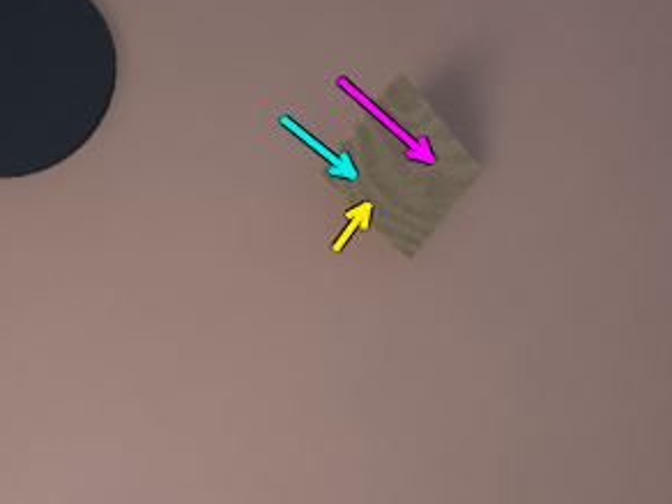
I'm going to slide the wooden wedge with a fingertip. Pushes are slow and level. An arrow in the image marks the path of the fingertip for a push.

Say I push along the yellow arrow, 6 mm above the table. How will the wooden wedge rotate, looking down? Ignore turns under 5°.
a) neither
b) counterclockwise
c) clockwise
a
